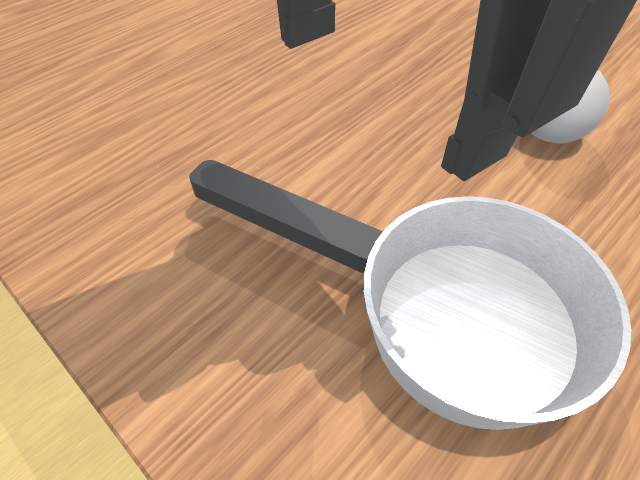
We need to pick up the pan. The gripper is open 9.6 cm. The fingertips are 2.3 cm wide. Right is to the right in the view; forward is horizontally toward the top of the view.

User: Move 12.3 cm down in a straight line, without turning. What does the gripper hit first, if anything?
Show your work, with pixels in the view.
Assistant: Path of the gripper's tip: (380, 89) to (361, 259)
Height above the table: 12.0 cm to -0.3 cm
After 11.7 cm, a finger hits the pan at (400, 321).
Answer: The pan
